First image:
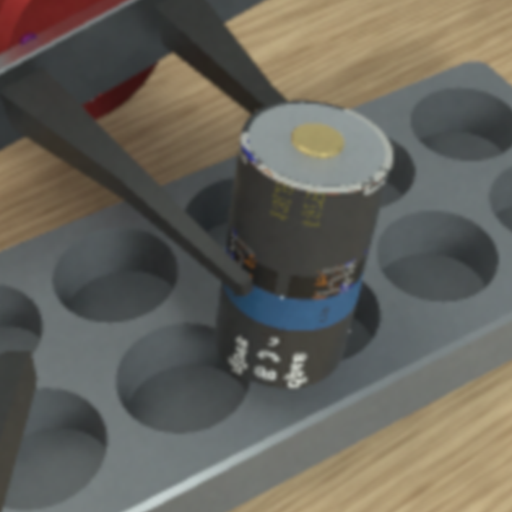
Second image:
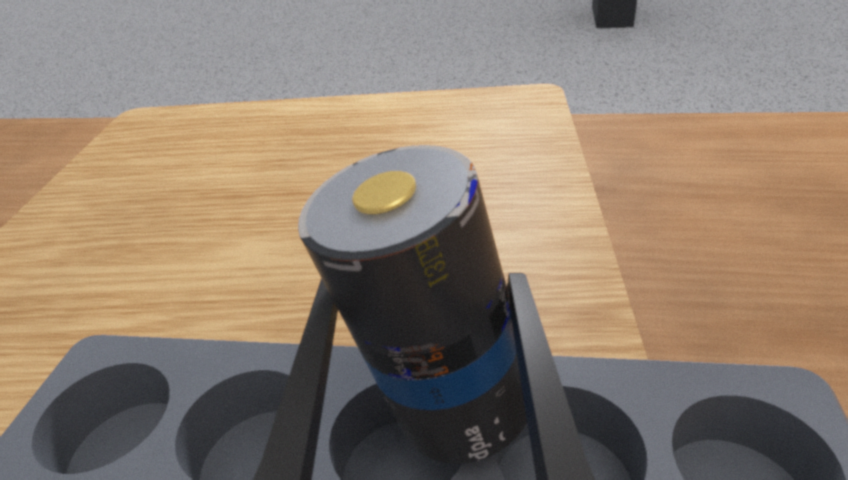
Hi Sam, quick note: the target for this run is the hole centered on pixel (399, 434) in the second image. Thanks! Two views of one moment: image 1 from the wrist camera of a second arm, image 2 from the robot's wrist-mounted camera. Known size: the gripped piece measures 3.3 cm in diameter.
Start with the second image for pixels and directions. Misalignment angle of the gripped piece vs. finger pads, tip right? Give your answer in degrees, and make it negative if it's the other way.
16

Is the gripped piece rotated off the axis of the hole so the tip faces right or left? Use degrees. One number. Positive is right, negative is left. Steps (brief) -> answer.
Tip at [464, 400]
50 mm back along its center line: [403, 242]
If it were straight, that would be at [452, 233]
The difference has a component of 49.8 px left
At about 5.36 px/mm, that's 49.8 / 5.36 = 9.3 mm
Its upper end leans asin(9.3 / 50) = 11° that way, so its tip points right
So: 11

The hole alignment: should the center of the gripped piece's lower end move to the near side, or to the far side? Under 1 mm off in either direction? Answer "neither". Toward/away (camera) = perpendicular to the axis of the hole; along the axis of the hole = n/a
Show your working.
The second image: tip at [464, 400], hole at [399, 434]
The first image: tip at [279, 340], hole at [316, 312]
Let g be the gap along the axis, d the offset away from the second image's camera, and s the offset to the right in the second image
s ≈ 16.5 mm
In the second image it looks 4.3 mm out along the axis: 0.57 g + 0.82 d - 0.08 s = 4.3
In the first image it looks -7.3 mm out along the axis: 0.62 g - 0.53 d - 0.58 s = -7.3
Solving: g = 6.0 mm, d = 2.7 mm
So: Near side
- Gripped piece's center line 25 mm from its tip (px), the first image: [293, 267]
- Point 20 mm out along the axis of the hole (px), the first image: [318, 262]
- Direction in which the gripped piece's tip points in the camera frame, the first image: [-0.15, 0.72, 0.68]
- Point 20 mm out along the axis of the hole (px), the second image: [389, 381]
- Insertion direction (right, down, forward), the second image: [0.09, 0.79, 0.61]
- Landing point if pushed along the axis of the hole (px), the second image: [465, 415]
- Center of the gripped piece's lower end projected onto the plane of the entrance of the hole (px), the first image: [279, 354]
